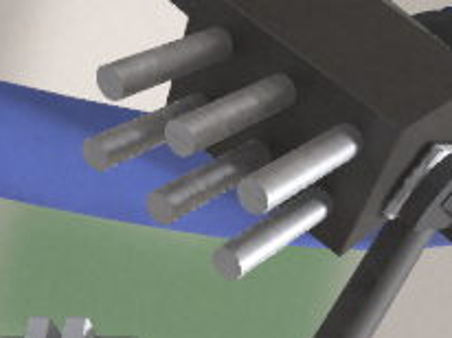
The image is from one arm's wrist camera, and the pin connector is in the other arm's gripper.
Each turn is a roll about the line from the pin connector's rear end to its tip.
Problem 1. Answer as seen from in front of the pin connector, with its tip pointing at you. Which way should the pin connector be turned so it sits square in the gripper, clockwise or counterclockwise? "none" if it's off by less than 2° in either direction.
Clockwise
